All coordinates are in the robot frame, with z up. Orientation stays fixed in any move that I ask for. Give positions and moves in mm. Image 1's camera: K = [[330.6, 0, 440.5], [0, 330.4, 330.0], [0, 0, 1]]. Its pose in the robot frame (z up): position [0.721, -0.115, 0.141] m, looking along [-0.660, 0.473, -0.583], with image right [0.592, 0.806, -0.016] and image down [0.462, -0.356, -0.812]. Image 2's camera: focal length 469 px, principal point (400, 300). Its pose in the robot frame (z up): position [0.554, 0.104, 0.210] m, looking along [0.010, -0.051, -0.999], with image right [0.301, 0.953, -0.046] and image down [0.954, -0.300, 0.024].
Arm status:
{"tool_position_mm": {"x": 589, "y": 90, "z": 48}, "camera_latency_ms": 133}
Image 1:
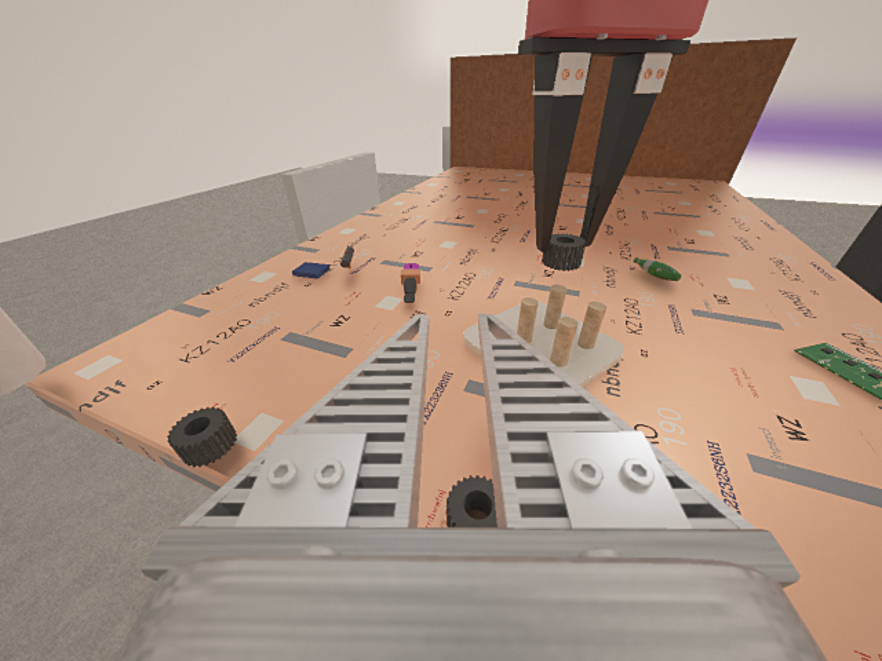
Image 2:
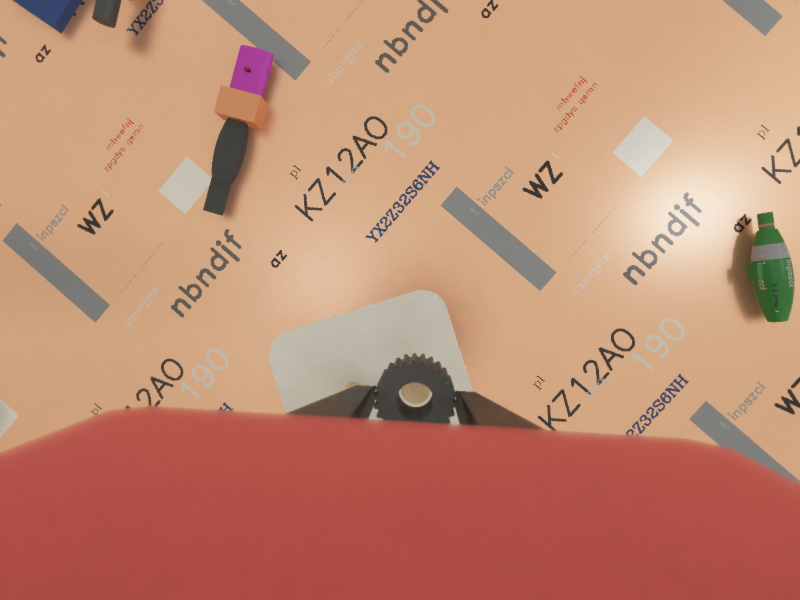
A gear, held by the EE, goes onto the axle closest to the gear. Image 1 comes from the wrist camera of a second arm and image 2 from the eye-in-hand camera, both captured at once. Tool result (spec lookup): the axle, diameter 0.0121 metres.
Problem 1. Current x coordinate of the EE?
589
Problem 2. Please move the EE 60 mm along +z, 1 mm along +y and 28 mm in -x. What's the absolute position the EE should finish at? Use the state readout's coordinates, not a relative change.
{"x": 561, "y": 91, "z": 108}
